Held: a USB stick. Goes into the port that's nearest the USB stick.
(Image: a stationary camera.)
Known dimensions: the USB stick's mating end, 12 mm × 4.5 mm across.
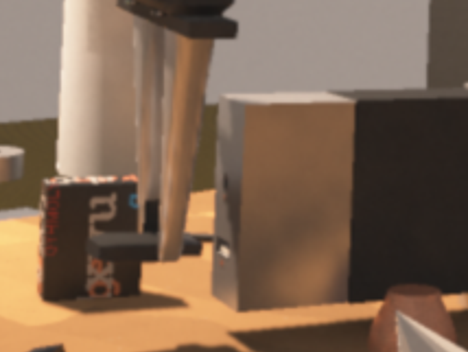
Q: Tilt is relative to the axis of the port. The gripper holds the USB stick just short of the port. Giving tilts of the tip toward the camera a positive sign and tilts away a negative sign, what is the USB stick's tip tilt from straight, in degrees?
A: -6°
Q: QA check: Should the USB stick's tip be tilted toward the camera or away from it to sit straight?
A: The tip should be tilted 6° toward the camera.
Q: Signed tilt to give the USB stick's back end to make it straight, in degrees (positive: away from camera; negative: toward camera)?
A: +6°
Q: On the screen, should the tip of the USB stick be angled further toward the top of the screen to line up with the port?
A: Yes
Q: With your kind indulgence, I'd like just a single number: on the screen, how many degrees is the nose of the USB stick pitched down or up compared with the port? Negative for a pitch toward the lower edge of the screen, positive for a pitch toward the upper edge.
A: -2°
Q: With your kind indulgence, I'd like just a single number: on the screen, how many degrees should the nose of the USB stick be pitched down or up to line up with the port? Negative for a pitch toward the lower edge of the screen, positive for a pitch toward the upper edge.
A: +2°
